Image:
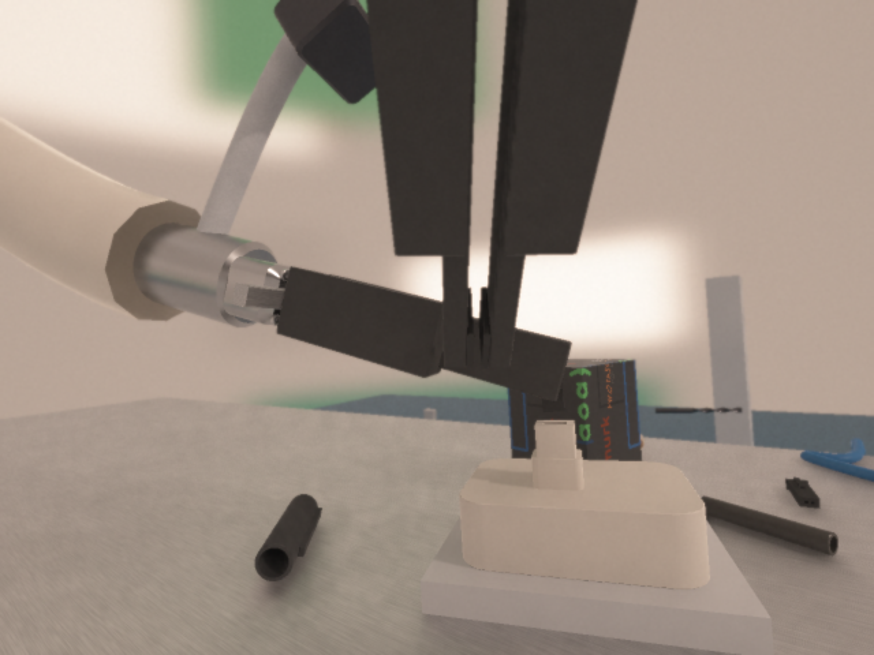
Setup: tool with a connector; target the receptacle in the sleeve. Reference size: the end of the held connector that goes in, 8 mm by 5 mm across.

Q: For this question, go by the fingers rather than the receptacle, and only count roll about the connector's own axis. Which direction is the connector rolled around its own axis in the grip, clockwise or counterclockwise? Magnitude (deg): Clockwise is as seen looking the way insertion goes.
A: Hard to tell from this view: somewhere between 26° clockwise and 4° counterclockwise. A closer look or another angle would help.
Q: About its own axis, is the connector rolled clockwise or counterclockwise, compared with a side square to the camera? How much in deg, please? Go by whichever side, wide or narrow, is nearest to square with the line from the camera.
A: Unclear from this view: probably between 27° clockwise and 3° counterclockwise. I'd look again from closer, or from another side.
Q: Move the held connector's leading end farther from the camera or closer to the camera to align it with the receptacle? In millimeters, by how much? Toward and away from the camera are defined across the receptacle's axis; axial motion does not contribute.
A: Unclear from this view: probably between 4.0 mm closer and 7.0 mm farther. A closer look or another angle would help.
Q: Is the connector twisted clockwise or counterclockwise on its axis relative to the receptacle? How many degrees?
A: Unclear from this view: somewhere between 9° clockwise and 22° counterclockwise. I'd look again from closer, or from another side.
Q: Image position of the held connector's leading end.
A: (554, 410)
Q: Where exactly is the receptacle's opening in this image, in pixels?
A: (554, 423)
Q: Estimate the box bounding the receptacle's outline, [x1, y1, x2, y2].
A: [542, 421, 566, 424]
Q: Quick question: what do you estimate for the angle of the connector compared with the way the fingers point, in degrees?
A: 70°
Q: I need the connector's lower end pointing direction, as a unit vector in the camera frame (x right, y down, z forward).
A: [0.11, 0.99, 0.00]
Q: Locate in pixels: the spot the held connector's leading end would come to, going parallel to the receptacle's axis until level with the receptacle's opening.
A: (555, 423)
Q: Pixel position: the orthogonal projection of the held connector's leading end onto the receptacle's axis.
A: (554, 410)
